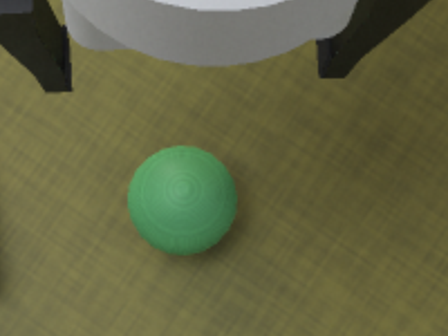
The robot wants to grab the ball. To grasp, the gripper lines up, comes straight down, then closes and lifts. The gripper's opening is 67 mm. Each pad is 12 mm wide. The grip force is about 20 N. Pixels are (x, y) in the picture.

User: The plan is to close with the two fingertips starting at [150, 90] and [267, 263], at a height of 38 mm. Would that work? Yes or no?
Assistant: No
